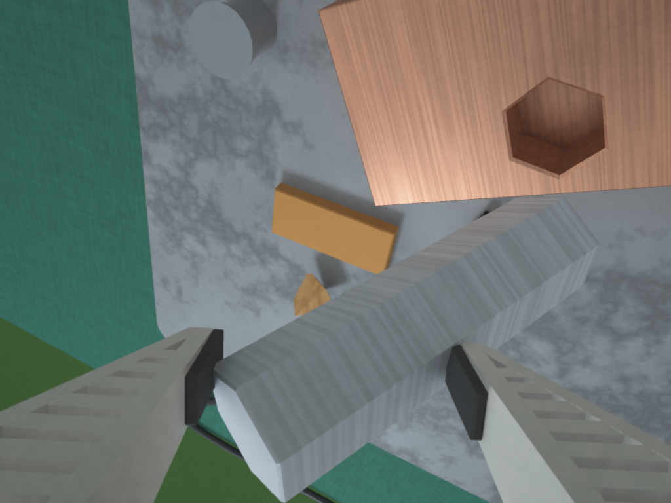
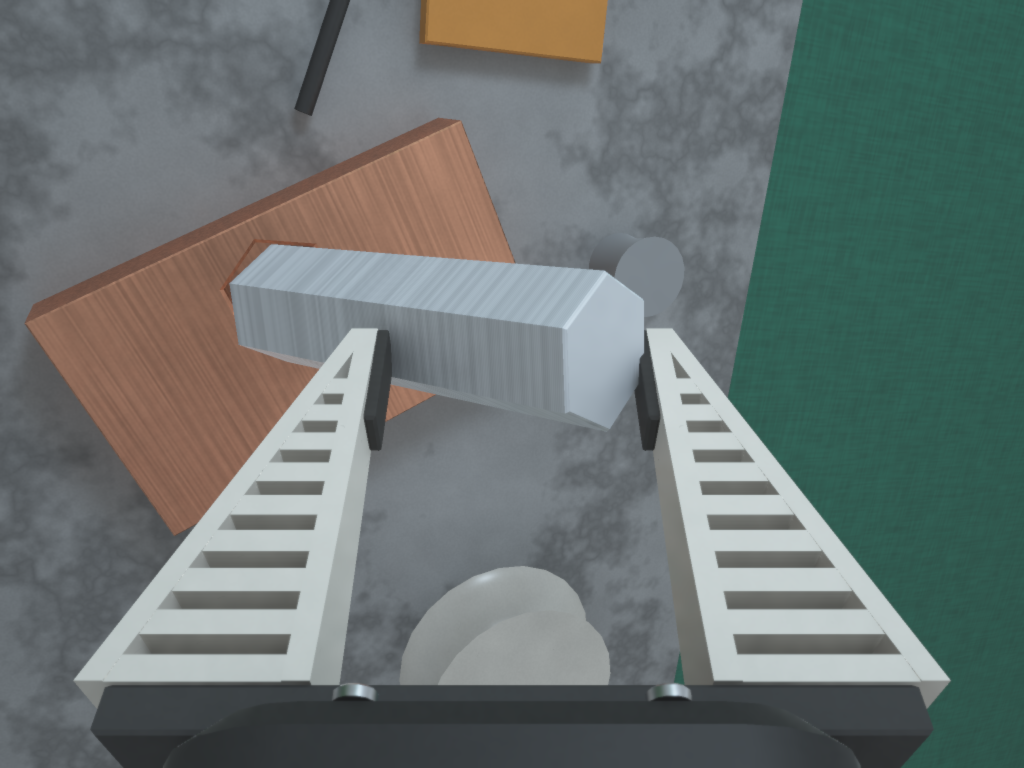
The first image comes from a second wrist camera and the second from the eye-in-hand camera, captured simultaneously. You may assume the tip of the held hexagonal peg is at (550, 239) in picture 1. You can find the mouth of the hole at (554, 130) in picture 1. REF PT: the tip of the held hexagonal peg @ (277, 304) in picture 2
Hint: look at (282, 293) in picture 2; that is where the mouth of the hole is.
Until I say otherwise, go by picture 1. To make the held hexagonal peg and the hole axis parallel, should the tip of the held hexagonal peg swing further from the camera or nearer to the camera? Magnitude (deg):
Further, 2°
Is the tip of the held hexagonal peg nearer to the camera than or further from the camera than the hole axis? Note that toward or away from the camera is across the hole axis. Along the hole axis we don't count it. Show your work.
Picture 1: tip at (550, 239), hole at (554, 130)
Picture 2: tip at (277, 304), hole at (282, 293)
Let g be the gap along the axis, d the offset away from picture 1's camera, and s the offset to the right in picture 1
s ≈ 6.6 mm
In picture 1 it looks 26.2 mm out along the axis: 0.39 g + 0.92 d - 0.04 s = 26.2
In picture 2 it looks 1.5 mm out along the axis: 0.26 g - 0.88 d - 0.4 s = 1.5
Solving: g = 46.5 mm, d = 9.0 mm
=> Further
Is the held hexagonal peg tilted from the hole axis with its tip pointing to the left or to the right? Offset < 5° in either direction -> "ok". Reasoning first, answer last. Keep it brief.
Tip at (550, 239)
50 mm back along its center line: (405, 331)
If it were straight, that would be at (518, 382)
The difference has a component of 123.6 px to the left
At about 5.2 px/mm, that's 123.6 / 5.2 = 23.8 mm
Its tail end leans asin(23.8 / 50) = 28° that way, so its tip points to the right
=> Right
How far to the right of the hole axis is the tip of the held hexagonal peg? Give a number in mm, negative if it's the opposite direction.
+6.6
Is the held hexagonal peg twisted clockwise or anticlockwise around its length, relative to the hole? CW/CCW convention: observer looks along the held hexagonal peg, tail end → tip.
Clockwise
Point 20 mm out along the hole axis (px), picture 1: (545, 157)
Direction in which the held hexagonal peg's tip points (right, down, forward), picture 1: [0.79, -0.40, 0.46]
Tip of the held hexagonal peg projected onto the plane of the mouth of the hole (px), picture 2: (253, 265)
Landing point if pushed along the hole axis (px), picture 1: (569, 160)
